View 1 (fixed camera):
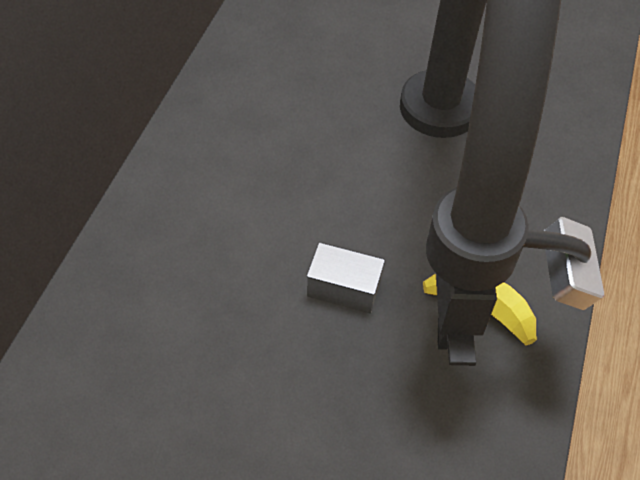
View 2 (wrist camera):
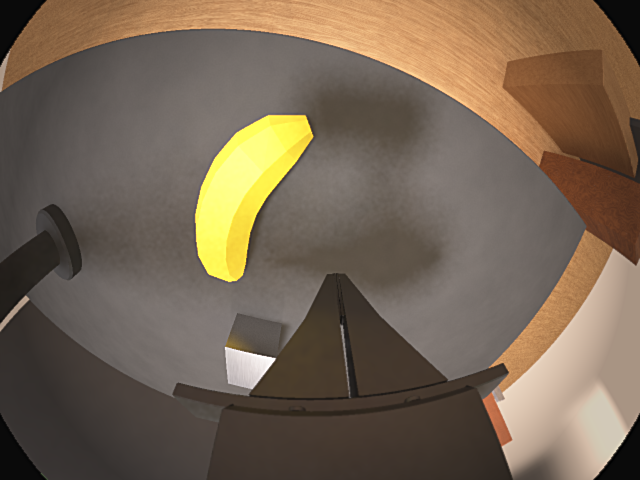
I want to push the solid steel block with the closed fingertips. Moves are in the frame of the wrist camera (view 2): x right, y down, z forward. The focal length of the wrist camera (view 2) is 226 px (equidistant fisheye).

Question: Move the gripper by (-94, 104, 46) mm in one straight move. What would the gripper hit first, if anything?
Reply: The solid steel block

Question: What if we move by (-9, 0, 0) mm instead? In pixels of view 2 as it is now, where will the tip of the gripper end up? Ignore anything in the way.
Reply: (320, 277)

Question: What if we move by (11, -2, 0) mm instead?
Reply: (353, 273)

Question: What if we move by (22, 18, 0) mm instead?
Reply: (371, 306)
